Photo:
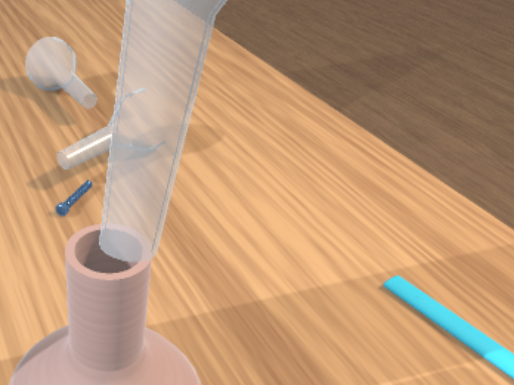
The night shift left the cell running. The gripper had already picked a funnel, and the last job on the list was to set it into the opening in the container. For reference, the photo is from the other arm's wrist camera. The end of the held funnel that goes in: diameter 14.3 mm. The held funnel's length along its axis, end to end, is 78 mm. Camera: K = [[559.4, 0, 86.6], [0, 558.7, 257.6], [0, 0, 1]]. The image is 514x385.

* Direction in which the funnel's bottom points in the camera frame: [-0.12, 0.86, 0.49]
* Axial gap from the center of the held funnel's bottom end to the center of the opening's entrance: 10.7 mm
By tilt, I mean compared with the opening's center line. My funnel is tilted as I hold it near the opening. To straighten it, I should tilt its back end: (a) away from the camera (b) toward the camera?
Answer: b
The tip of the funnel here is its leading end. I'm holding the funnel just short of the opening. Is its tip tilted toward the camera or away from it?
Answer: Toward the camera.
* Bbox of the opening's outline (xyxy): [74, 229, 142, 273]
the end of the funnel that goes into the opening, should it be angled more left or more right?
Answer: right
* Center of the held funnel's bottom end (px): (127, 247)
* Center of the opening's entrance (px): (108, 250)
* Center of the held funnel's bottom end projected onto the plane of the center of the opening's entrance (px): (125, 286)
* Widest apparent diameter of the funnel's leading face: 58 px
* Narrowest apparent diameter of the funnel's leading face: 27 px
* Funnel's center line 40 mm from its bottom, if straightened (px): (138, 43)
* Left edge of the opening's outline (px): (74, 248)
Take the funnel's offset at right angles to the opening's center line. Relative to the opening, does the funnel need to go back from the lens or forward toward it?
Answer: Back from the lens, 11.5 mm.
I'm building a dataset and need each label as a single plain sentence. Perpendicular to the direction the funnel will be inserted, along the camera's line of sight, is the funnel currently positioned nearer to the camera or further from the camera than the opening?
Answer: It is positioned nearer to the camera.
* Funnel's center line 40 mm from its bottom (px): (166, 32)
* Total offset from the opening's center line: 12.2 mm
